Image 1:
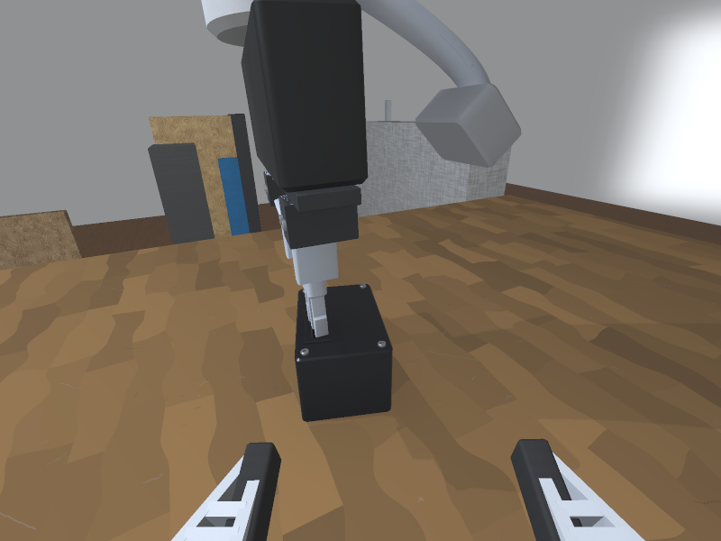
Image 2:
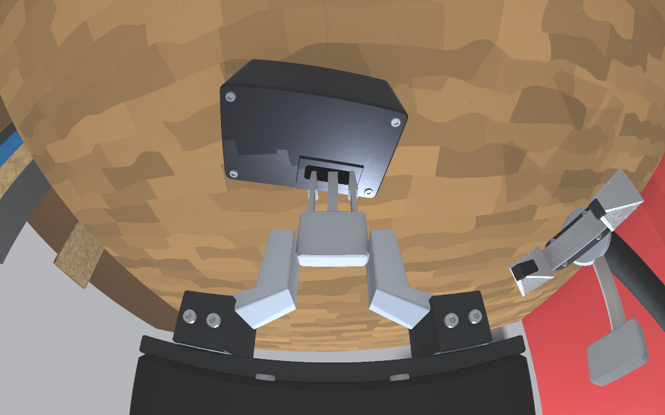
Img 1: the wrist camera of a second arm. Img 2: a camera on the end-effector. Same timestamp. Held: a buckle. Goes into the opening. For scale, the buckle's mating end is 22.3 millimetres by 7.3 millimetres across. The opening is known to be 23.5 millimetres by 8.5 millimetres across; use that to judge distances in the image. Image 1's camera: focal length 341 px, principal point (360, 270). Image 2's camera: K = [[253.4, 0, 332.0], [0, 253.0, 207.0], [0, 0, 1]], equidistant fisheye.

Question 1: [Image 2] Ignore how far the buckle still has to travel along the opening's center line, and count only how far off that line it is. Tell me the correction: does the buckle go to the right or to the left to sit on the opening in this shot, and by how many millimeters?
To the left, 2 millimeters

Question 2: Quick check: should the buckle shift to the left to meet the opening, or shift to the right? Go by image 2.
It should shift to the left.

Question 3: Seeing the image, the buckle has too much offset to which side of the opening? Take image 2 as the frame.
The right

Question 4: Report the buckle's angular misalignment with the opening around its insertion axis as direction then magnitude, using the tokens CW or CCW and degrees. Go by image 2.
CCW 12

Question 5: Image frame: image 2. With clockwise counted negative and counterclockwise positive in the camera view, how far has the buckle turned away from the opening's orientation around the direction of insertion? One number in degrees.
+12°

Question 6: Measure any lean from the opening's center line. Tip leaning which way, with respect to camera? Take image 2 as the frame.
Toward the camera.
